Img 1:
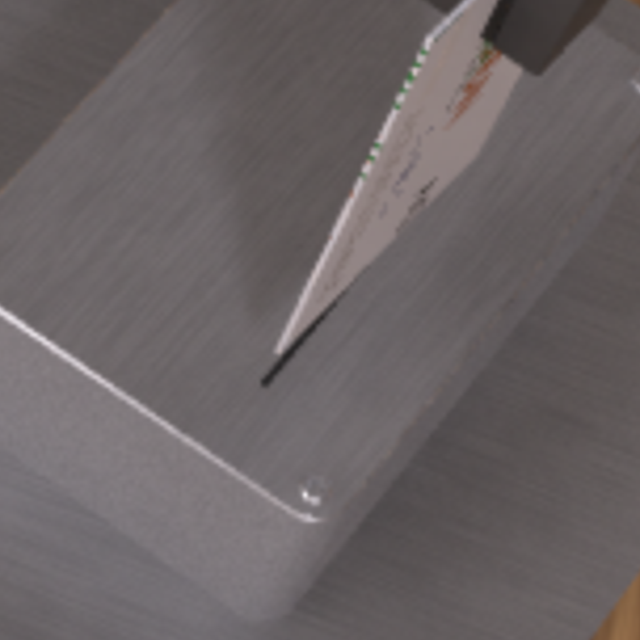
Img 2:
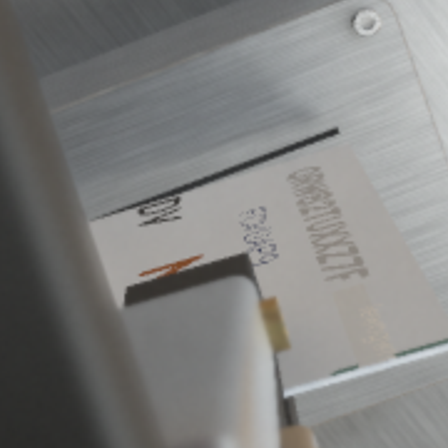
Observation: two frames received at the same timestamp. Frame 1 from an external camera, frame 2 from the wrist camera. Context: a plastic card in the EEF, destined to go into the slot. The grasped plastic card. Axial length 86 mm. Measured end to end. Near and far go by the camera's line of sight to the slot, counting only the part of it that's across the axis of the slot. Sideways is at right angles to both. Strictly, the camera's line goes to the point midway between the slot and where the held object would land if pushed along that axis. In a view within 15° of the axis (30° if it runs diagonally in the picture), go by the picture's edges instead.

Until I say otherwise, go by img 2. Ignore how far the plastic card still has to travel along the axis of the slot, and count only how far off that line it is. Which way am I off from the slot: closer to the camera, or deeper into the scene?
Closer to the camera.
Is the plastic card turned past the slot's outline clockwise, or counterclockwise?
clockwise
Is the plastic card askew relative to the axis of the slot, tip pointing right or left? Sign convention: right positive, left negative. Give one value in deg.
0
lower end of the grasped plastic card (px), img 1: (377, 251)
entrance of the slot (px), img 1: (352, 277)
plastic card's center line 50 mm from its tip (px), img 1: (468, 74)
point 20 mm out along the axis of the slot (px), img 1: (385, 211)
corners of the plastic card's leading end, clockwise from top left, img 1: (467, 156), (472, 160), (284, 350), (279, 346)
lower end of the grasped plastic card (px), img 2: (198, 190)
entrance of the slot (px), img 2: (196, 183)
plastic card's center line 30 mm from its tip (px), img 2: (205, 247)
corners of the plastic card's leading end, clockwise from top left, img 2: (57, 230), (340, 144), (342, 149), (59, 235)
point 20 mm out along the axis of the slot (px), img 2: (199, 218)
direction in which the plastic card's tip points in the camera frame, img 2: [0.01, -0.27, 0.96]
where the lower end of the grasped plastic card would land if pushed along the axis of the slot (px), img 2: (196, 172)
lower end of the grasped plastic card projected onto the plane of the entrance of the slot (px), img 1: (360, 287)
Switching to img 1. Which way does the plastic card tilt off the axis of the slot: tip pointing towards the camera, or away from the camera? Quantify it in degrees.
away, 1°
